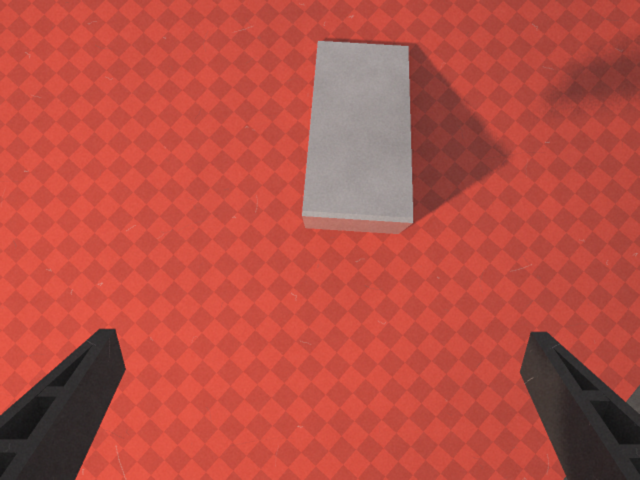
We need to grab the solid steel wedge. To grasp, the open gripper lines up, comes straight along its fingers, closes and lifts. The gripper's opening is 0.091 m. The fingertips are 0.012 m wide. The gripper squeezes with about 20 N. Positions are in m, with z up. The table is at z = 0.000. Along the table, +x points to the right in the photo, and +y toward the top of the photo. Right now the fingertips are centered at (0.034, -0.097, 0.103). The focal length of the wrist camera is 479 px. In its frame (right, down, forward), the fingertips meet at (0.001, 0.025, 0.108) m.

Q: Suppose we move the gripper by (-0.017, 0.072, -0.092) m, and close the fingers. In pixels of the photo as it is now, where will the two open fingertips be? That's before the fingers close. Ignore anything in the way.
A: (178, 154) and (389, 155)

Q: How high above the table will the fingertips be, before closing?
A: 0.011 m

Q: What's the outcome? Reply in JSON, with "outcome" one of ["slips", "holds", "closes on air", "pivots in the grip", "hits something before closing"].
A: {"outcome": "hits something before closing"}

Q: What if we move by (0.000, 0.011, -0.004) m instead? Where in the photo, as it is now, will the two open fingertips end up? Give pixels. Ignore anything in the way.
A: (129, 299) and (516, 302)

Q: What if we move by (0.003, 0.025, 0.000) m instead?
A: (140, 237) and (535, 240)
